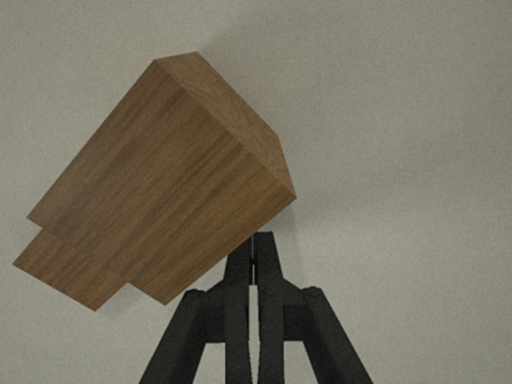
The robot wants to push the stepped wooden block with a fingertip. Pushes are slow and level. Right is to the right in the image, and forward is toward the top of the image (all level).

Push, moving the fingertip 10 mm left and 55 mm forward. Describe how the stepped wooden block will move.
It slides, and turns counterclockwise by about 20° (seen from above).
